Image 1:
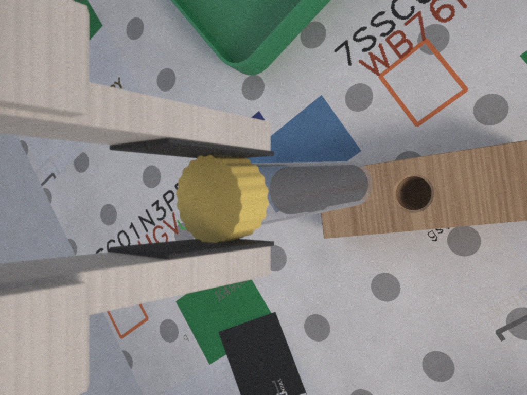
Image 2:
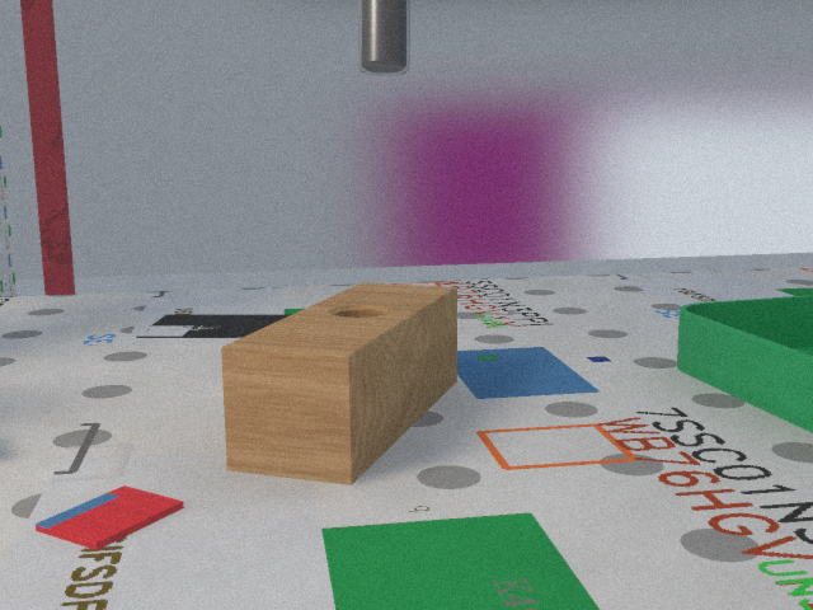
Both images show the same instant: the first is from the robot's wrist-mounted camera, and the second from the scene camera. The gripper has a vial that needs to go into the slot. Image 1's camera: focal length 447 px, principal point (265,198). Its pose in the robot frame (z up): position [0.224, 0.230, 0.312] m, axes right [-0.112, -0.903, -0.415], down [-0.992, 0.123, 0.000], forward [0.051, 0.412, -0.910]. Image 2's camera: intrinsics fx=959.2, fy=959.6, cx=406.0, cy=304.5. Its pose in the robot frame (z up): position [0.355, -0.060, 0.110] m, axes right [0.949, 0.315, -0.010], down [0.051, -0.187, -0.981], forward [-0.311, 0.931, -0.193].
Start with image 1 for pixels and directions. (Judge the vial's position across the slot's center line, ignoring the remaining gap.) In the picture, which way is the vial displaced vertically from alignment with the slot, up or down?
Up
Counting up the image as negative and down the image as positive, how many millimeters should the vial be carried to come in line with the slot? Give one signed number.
+3 mm
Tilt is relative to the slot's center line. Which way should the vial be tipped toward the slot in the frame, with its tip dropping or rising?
dropping
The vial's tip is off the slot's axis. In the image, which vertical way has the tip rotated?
Up
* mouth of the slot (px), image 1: (413,193)
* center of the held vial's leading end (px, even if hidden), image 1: (351,183)
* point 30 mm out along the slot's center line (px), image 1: (406,192)
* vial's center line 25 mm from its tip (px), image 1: (323,186)
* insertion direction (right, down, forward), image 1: [0.41, 0.00, 0.91]
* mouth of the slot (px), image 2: (360,310)
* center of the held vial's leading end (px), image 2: (383,70)
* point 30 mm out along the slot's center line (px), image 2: (358,228)
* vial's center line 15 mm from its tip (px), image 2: (384,28)
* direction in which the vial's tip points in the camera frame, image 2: [-0.01, 1.00, -0.02]
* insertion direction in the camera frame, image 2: [0.01, 0.98, 0.19]
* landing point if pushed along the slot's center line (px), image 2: (387,304)
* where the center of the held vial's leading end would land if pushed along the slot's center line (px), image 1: (386,188)
